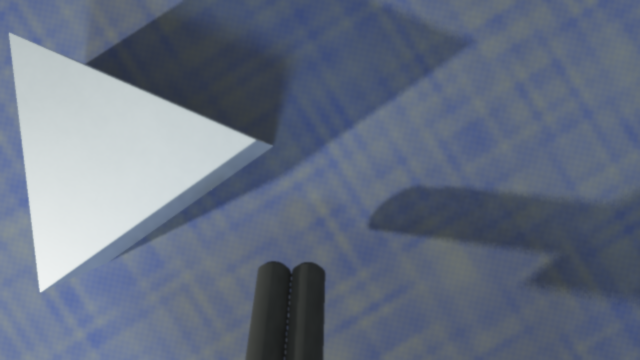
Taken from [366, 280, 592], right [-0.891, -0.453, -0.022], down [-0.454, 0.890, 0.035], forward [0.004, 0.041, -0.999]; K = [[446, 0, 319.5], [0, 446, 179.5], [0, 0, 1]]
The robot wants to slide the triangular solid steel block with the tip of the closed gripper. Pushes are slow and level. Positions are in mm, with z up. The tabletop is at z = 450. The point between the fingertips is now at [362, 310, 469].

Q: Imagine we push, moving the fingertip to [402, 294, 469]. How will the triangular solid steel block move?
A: It slides, and turns counterclockwise by about 15° (seen from above).

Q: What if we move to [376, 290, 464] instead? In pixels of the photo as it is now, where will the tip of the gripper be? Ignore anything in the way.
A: [280, 179]

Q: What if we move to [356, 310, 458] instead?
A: [312, 269]

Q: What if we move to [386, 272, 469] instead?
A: [276, 105]
